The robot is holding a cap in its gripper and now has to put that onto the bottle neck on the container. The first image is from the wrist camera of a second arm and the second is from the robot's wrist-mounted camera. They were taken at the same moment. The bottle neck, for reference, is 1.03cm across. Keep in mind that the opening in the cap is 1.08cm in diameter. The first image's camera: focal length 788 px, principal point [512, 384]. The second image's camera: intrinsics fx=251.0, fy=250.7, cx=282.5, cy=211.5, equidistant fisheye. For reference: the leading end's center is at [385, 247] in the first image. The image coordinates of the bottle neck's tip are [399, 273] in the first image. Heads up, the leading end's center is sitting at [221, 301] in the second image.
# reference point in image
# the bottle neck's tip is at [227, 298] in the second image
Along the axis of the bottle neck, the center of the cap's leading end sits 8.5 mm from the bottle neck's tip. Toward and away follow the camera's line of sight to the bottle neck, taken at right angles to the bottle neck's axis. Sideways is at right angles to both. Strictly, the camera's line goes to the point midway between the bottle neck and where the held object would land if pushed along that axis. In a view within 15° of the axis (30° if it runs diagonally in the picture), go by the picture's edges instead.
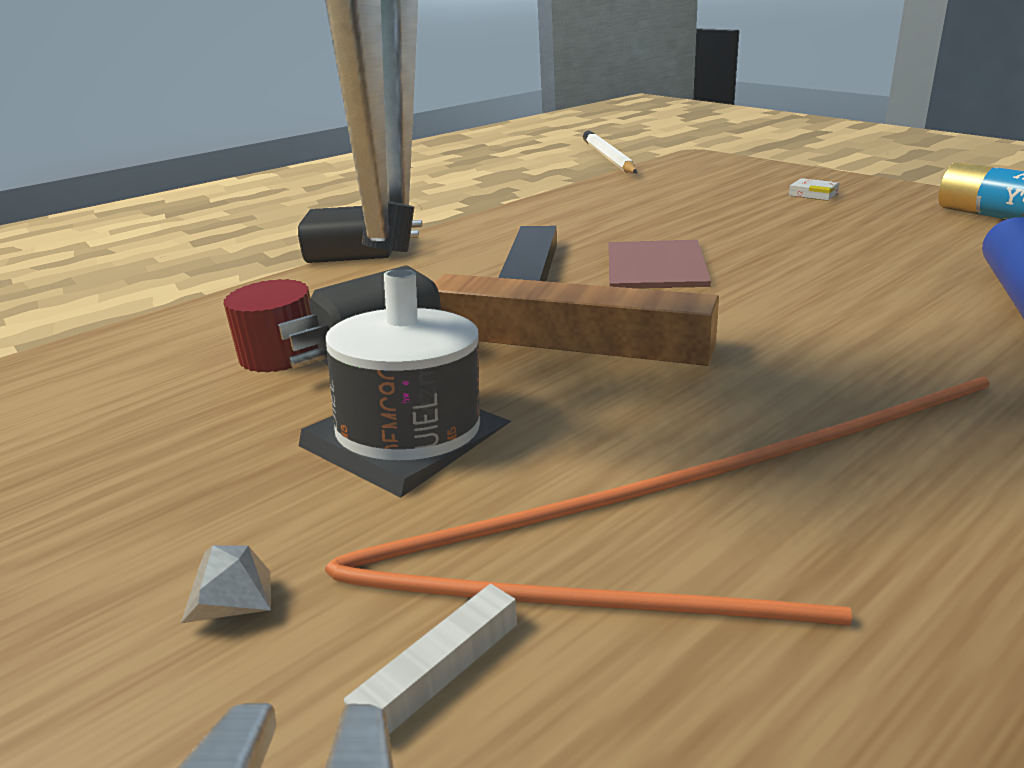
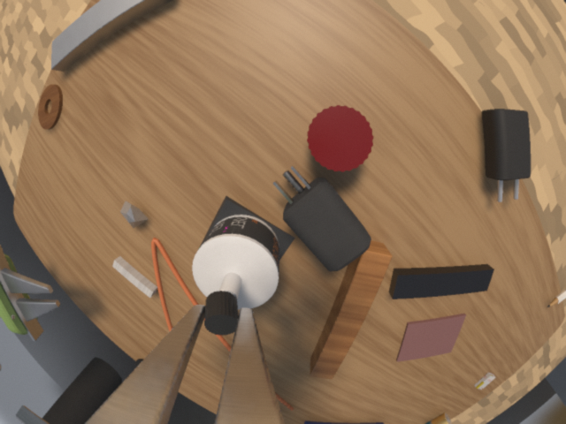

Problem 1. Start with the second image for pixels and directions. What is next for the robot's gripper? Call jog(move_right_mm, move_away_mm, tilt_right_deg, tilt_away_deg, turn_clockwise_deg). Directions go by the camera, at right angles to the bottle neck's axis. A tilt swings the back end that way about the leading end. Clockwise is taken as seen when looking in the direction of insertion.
jog(2.0, 3.8, -13, -4, 0)
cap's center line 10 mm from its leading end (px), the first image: [389, 216]
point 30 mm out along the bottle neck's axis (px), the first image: [394, 179]
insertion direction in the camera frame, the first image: [-0.01, 0.91, 0.41]
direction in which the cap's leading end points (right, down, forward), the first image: [-0.17, 0.96, 0.24]
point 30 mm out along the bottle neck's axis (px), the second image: [213, 341]
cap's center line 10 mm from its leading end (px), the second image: [221, 318]
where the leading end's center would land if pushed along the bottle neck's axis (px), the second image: [225, 291]
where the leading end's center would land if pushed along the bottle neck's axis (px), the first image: [386, 273]
